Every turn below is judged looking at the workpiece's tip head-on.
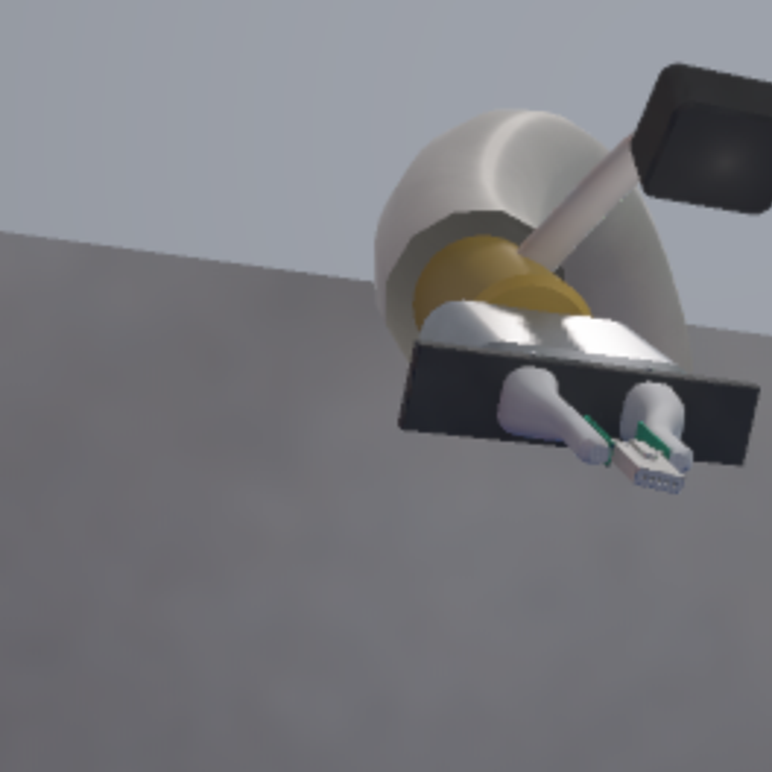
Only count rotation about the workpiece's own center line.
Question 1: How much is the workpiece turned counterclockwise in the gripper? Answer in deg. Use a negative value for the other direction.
-7
